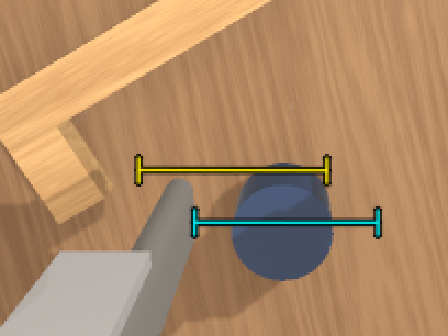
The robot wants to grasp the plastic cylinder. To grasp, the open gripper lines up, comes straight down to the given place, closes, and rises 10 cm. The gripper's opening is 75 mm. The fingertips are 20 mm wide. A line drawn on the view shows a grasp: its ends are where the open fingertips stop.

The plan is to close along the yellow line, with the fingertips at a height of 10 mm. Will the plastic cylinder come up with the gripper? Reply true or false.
false
